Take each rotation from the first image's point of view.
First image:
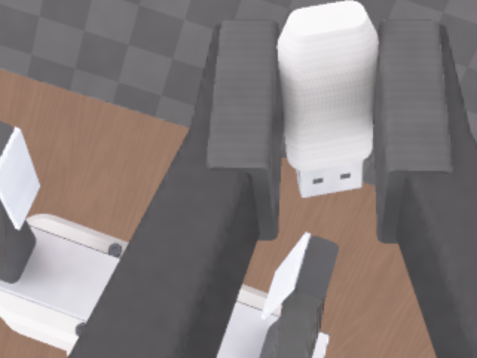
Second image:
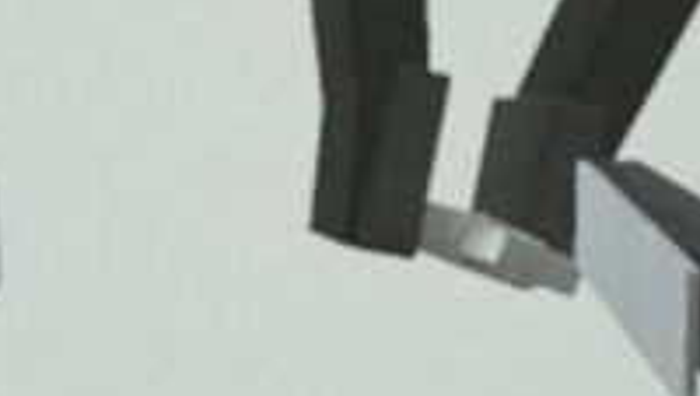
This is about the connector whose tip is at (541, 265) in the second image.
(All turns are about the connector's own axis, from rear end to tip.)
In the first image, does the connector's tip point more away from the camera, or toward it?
Away

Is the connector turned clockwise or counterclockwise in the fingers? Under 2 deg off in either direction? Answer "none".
Counterclockwise
